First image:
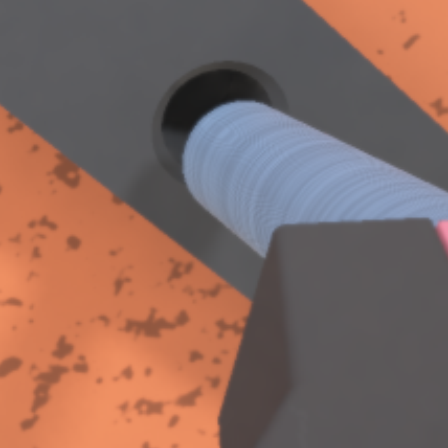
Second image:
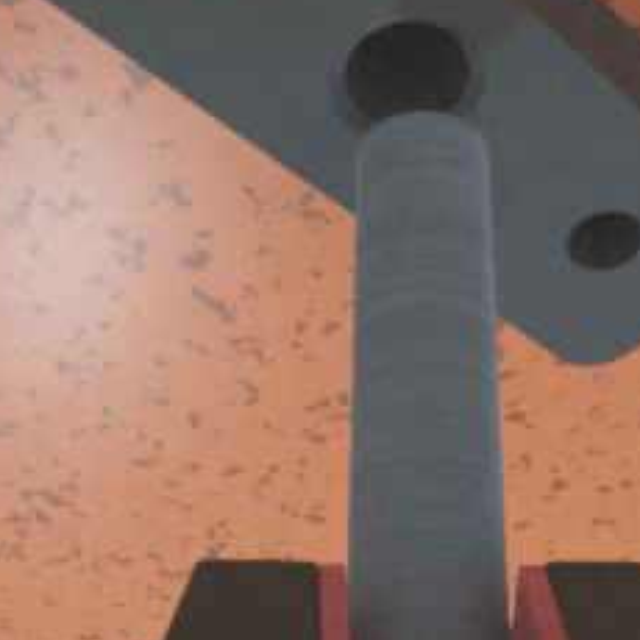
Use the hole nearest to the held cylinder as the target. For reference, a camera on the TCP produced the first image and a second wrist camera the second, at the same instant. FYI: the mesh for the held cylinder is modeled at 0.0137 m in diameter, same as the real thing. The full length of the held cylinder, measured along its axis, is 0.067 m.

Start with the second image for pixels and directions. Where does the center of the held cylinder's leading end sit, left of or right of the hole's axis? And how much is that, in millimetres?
right, 0.7 mm
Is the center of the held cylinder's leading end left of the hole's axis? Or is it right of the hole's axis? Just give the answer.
right
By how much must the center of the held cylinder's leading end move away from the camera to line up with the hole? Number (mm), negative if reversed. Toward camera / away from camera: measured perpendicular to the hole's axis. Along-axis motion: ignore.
-0.9
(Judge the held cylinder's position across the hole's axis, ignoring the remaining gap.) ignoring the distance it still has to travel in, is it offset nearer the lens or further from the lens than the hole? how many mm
further from the lens, 0.9 mm
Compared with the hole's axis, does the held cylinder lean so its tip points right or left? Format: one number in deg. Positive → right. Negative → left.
4
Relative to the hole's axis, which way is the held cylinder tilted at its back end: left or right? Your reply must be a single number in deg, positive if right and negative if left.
-4
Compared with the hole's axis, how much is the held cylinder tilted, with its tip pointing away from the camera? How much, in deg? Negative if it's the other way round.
-11
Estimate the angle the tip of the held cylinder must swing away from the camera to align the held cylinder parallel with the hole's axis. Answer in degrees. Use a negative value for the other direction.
11
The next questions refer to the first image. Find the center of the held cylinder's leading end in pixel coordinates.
[241, 160]
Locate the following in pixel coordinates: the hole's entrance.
[220, 127]
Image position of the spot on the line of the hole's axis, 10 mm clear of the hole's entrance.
[244, 160]
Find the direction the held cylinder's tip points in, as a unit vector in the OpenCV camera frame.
[-0.11, -0.18, 0.98]
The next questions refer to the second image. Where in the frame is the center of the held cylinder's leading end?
[422, 155]
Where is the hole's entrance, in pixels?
[407, 84]
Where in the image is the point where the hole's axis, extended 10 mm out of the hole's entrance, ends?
[413, 140]
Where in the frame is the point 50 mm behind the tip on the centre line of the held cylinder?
[427, 611]
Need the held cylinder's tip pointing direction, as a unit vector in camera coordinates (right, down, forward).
[0.05, -0.86, 0.51]
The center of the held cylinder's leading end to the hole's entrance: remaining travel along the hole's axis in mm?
11.7 mm
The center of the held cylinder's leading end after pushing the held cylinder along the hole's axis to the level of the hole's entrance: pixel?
[414, 90]
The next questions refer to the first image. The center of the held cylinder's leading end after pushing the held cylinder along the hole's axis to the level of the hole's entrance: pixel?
[214, 121]
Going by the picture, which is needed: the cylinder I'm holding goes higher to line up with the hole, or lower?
lower
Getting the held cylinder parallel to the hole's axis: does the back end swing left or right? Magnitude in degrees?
left, 2°
